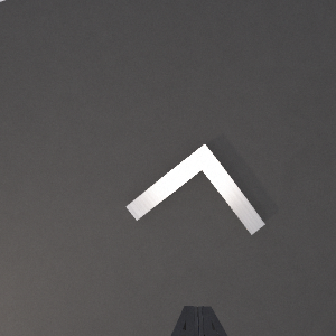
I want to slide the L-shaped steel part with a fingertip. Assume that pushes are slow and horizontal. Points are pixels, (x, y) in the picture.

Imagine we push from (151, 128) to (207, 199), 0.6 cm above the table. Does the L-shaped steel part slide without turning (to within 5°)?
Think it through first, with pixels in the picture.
In the picture, it goes mostly down.
The center of mass is at (199, 189).
The push's line passes through the center of mass.
Pushing down, through the center of mass, slides it with almost no turn.
Answer: Yes.
